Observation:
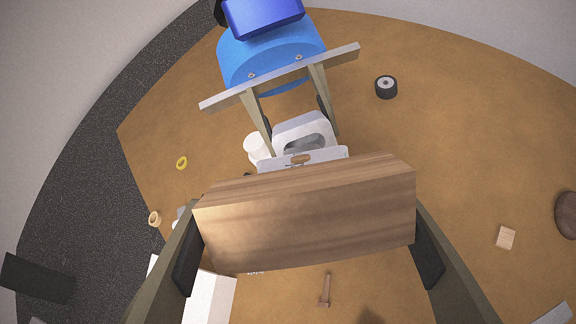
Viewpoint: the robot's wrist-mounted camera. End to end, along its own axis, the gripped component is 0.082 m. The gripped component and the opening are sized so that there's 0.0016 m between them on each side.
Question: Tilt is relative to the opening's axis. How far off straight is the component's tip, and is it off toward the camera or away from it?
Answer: 7°, away from the camera

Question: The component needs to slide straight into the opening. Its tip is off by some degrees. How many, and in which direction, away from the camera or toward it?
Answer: 7 degrees, away from the camera.

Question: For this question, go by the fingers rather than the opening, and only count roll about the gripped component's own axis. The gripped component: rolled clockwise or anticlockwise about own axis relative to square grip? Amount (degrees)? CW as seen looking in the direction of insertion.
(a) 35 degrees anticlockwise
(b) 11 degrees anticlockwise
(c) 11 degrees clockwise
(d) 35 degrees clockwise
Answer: b

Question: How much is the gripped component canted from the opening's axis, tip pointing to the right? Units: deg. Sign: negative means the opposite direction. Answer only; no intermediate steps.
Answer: 2

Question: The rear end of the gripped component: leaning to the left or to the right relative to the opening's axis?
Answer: left

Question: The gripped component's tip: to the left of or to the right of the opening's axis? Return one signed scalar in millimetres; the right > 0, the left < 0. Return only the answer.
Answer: -2.1

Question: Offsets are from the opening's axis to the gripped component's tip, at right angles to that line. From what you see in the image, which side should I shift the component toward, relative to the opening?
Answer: The right

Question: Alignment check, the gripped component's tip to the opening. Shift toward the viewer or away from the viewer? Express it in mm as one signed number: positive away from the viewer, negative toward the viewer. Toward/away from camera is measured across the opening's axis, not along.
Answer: -0.2

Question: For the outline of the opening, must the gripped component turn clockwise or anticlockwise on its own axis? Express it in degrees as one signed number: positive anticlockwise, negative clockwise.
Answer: 10

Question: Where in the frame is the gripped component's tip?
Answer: (302, 152)

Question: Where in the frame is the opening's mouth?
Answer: (304, 146)

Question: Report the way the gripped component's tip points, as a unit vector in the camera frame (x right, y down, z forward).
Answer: [0.02, -0.27, 0.96]

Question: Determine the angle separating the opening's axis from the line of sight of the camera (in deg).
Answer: 20

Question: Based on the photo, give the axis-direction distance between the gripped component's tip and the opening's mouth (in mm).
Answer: 8.2

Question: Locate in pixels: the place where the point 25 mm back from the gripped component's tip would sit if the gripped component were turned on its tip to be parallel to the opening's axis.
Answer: (307, 171)

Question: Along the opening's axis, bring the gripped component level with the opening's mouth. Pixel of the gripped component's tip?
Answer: (301, 148)
